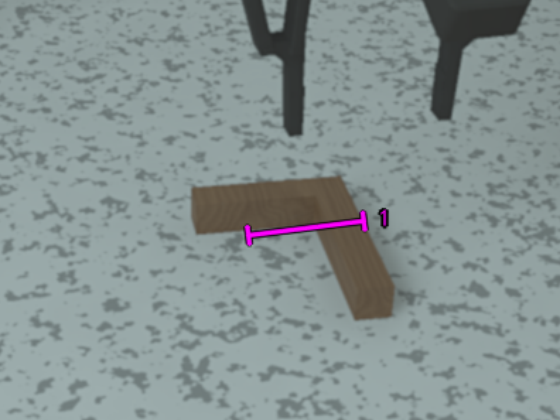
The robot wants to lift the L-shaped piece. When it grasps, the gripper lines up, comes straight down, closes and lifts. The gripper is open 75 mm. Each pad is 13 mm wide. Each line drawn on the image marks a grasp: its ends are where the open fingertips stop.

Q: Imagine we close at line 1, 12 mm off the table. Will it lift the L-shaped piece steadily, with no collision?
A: Yes.
